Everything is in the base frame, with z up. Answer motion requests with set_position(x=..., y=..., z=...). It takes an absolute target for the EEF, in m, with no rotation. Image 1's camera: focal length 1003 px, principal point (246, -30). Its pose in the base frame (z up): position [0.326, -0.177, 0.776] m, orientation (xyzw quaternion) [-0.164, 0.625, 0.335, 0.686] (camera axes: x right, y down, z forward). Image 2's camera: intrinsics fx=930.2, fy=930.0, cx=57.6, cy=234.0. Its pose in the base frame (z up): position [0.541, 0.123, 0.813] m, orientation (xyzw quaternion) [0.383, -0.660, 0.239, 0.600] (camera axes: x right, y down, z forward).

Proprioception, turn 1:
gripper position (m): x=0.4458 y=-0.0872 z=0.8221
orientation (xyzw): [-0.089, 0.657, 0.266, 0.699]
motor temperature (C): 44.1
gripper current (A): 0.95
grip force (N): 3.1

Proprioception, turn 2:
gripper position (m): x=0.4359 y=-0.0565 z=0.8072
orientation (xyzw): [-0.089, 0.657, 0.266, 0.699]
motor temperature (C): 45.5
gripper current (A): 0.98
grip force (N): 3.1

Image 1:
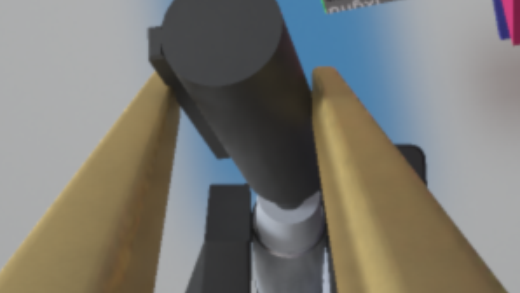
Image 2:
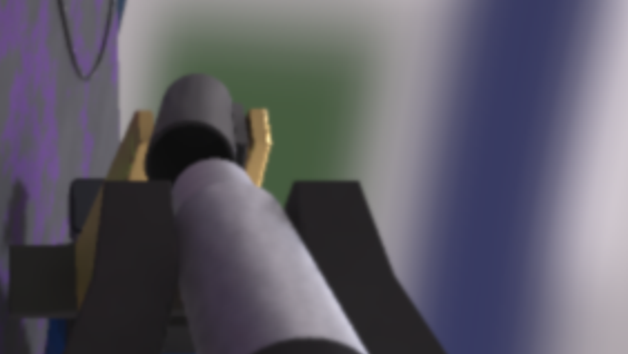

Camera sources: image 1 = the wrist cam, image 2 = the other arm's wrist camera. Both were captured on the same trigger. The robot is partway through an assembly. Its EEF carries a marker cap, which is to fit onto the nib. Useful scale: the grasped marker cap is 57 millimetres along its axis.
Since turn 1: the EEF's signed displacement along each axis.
x=-0.0099 y=0.0307 z=-0.0149
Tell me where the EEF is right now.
x=0.4359 y=-0.0565 z=0.8072
